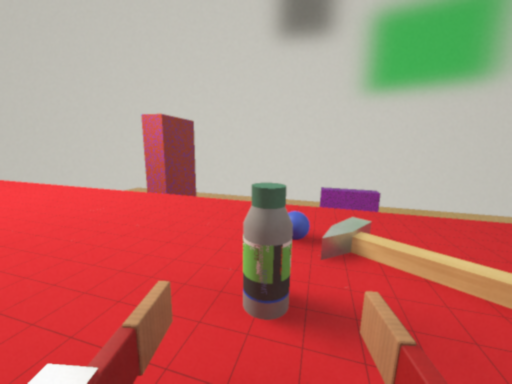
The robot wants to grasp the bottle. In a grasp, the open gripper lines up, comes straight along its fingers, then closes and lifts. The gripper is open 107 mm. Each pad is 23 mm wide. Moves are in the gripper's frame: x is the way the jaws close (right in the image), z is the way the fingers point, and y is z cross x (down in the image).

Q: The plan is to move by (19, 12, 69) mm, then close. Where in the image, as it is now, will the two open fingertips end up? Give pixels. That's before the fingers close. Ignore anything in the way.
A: (227, 263) and (351, 268)

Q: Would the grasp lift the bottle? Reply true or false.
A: true
